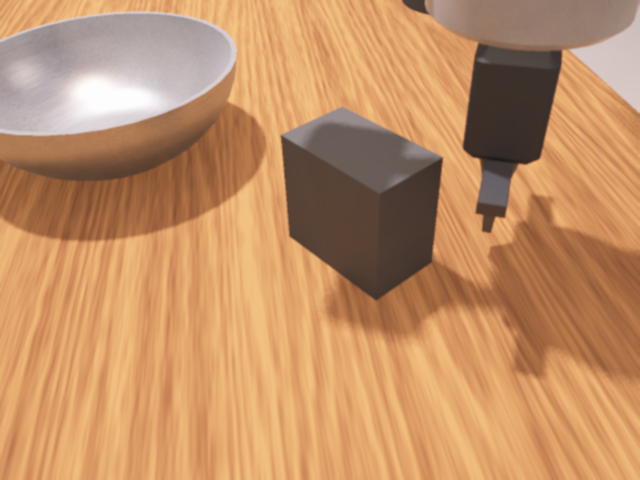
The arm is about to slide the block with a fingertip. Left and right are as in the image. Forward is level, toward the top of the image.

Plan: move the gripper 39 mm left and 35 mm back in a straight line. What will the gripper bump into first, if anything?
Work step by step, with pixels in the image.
Path of the gripper's tip: [487, 227] to [413, 280]
Height above the table: 13 mm to 13 mm
After 30 mm, a finger hits the block at [443, 157].
Answer: The block
